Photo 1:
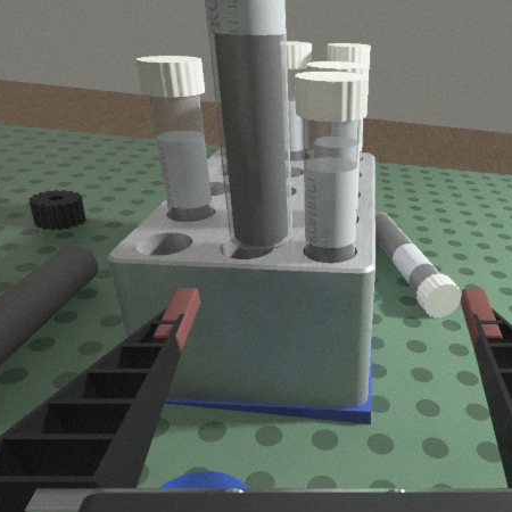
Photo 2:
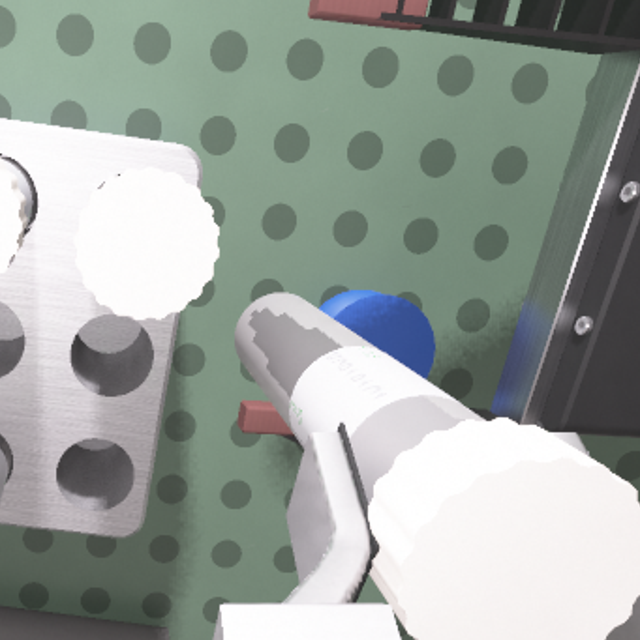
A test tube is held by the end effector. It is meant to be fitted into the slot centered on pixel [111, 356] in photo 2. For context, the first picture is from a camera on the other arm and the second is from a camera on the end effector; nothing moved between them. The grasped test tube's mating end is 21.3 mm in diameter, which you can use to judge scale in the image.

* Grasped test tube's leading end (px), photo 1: [261, 238]
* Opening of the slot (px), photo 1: [247, 247]
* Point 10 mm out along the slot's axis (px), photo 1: [245, 225]
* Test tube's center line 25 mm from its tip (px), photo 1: [256, 166]
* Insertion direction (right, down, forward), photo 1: [-0.03, 0.86, 0.50]
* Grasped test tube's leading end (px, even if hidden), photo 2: [276, 335]
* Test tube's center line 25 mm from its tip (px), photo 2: [299, 357]
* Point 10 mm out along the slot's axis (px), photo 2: [112, 364]
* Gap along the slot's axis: 22.7 mm
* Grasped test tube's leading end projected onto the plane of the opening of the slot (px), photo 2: [259, 318]
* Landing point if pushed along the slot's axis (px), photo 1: [265, 294]

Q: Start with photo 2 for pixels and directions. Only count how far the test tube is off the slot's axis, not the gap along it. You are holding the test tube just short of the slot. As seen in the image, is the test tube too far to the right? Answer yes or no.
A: Yes

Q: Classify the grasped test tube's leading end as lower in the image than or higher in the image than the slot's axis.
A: Higher

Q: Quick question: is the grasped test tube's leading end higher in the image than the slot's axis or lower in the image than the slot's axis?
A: Higher

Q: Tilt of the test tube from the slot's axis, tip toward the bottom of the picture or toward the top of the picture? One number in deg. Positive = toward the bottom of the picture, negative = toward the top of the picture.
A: 0.0

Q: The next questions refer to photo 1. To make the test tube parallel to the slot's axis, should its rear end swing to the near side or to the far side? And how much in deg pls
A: 0.0 deg

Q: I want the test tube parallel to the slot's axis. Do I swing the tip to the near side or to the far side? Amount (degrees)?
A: 0.0 deg
